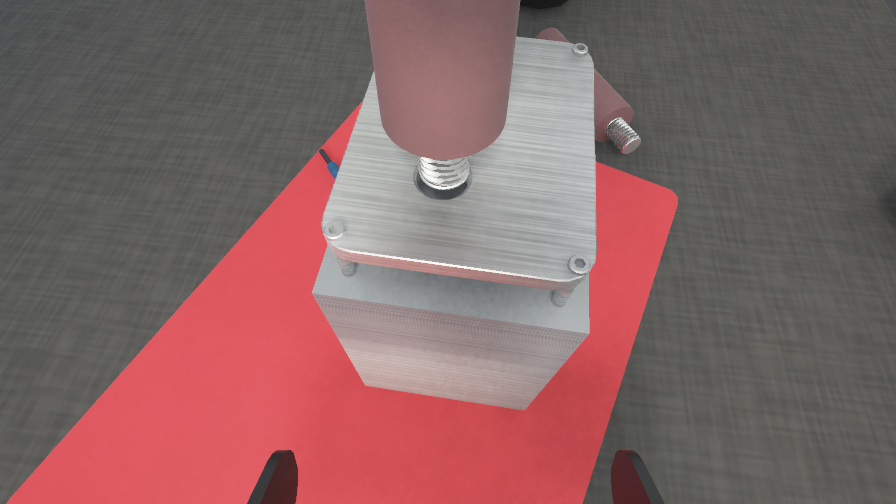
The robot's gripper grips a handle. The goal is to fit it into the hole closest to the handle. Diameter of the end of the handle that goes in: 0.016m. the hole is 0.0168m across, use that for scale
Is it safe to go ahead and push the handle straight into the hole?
Yes. It's lined up and straight, so push it straight in.

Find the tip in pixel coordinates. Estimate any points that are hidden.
[444, 171]

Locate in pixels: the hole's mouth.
[442, 176]

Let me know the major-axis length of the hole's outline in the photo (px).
53

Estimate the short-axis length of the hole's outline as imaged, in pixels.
41

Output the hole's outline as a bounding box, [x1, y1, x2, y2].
[416, 156, 469, 197]

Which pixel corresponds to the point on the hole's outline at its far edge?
[443, 156]

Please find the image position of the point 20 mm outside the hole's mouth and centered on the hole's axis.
[443, 128]

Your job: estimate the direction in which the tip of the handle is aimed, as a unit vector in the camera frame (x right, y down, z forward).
[0.00, 0.49, 0.87]

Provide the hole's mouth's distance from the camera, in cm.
14.4 cm

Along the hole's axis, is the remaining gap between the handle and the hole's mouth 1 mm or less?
no

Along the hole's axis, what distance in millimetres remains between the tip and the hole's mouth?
2.9 mm

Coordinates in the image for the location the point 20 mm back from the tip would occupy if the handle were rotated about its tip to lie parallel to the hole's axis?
[444, 122]

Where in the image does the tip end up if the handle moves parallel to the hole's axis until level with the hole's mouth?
[444, 177]
